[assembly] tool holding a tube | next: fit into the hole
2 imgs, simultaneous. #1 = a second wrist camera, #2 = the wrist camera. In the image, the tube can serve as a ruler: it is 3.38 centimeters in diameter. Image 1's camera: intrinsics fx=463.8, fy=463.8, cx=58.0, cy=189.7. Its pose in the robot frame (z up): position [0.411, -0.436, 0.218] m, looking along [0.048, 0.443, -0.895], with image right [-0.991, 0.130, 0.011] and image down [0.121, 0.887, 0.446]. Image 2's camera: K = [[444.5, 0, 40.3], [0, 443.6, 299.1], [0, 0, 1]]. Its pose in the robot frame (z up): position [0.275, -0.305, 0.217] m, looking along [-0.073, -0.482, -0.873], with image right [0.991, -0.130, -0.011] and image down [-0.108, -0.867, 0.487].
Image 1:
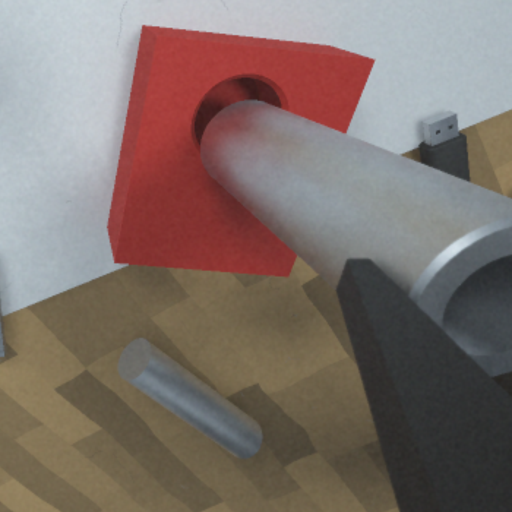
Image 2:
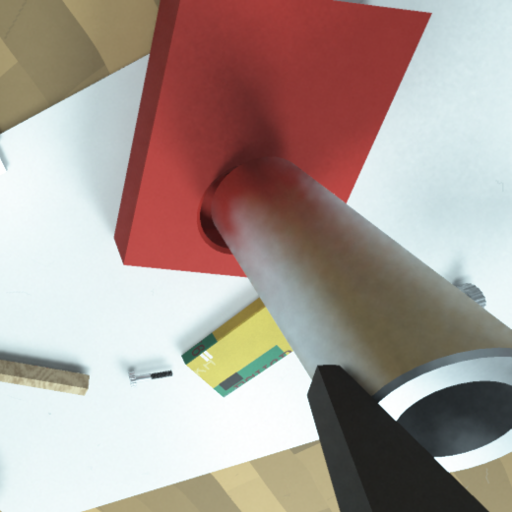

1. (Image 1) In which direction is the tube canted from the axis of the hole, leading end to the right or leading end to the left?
Left

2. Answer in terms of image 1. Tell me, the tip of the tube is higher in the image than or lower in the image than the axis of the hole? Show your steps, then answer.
Leading end at (243, 144), hole at (239, 122)
Gap along the axis ≈ 8.1 mm
Pushed straight in, it lands at (236, 137)
Its miss has a component of 14.8 px toward the bottom of the picture
Scale that way ≈ 2.46 px/mm
Offset = 14.8 / 2.46 = 6.0 mm
Answer: Lower

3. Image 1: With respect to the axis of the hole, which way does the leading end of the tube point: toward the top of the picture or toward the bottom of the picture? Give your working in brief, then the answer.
Leading end at (243, 144)
50 mm back along its center line: (320, 192)
If it were straight, that would be at (308, 207)
The difference has a component of 15.2 px toward the top of the picture
At about 3.25 px/mm, that's 15.2 / 3.25 = 4.7 mm
Its back end leans asin(4.7 / 50) = 5° that way, so its leading end points toward the bottom of the picture
Answer: Down

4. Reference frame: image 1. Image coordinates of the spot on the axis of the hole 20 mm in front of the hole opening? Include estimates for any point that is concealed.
(260, 140)

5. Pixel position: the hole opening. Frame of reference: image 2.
(245, 210)

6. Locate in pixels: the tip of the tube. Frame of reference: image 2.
(257, 201)

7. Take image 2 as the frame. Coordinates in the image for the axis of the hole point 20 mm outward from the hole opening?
(266, 228)

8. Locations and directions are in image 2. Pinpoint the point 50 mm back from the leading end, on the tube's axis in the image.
(319, 270)

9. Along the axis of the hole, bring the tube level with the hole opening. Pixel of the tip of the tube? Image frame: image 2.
(249, 195)
